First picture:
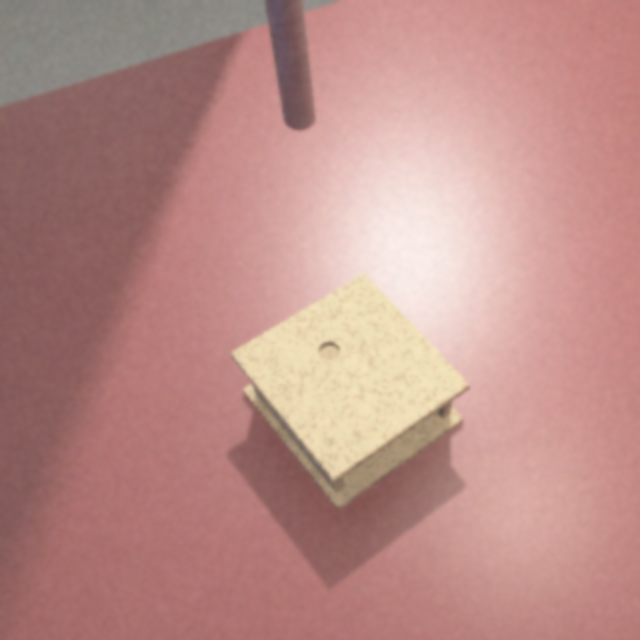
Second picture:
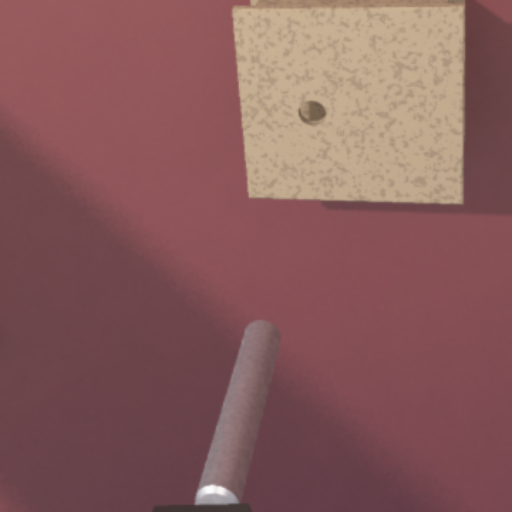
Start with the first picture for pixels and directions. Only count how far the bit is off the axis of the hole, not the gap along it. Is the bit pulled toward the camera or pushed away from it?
pulled

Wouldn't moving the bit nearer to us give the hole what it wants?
No
